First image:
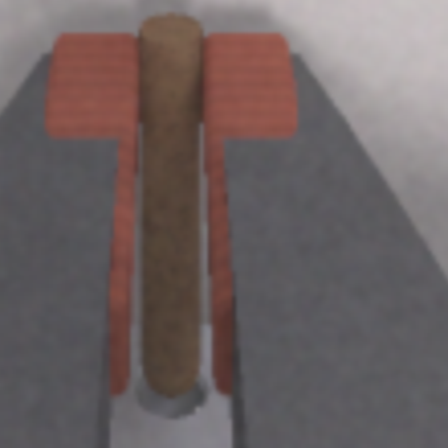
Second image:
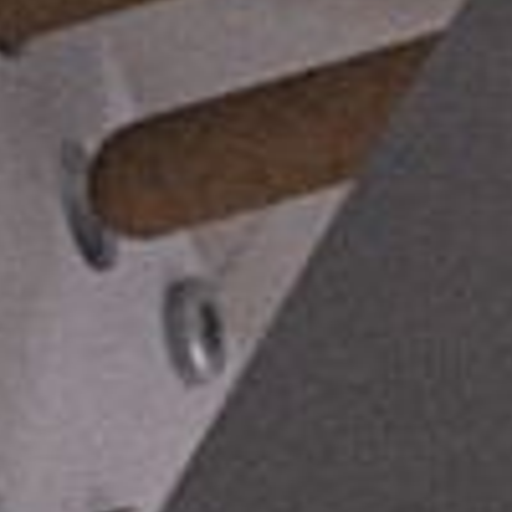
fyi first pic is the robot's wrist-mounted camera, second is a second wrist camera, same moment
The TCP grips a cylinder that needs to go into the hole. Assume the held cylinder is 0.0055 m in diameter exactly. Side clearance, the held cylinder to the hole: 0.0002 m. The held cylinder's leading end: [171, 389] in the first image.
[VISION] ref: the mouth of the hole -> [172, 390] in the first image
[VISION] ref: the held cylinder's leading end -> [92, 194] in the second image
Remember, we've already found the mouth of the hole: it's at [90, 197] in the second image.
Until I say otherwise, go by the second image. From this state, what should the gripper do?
It's lined up and straight, so push it straight in.
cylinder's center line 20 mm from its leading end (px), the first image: [171, 197]
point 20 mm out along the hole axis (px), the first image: [172, 198]
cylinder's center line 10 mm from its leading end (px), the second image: [290, 136]
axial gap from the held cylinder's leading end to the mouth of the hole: 0.0002 m
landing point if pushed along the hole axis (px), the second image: [89, 195]
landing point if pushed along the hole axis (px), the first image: [171, 390]
